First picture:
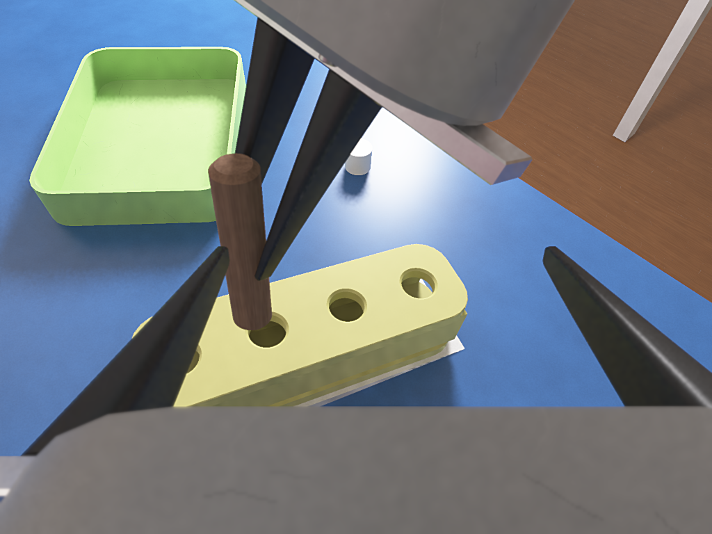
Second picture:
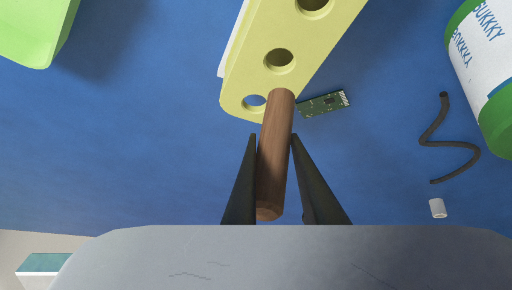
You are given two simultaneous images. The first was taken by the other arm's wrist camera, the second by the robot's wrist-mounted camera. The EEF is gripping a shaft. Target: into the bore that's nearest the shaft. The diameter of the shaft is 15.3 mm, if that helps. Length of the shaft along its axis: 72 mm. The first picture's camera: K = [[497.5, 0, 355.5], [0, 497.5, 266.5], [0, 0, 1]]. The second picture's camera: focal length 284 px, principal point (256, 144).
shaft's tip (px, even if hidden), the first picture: (252, 318)
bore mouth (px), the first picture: (267, 329)
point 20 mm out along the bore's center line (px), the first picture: (265, 304)
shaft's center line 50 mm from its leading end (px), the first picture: (240, 220)
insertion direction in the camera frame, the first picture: [-0.10, 0.61, 0.78]
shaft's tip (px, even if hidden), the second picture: (281, 96)
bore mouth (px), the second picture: (279, 62)
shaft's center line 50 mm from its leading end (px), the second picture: (270, 169)
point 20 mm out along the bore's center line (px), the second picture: (279, 86)
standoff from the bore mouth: 2.0 cm
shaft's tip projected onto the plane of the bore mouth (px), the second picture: (281, 72)
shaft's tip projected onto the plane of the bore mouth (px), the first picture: (255, 342)
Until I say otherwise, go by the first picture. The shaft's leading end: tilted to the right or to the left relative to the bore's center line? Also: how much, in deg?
right, 1°
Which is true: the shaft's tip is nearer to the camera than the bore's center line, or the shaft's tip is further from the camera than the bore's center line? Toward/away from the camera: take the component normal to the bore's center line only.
nearer
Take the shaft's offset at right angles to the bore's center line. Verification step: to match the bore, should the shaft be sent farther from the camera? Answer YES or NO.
YES
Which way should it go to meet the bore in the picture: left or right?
Right
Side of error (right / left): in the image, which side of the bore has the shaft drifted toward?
Left
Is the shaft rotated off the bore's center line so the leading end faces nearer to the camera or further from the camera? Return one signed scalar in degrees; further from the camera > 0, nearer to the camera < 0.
-7
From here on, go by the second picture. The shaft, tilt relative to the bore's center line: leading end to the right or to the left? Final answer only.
right
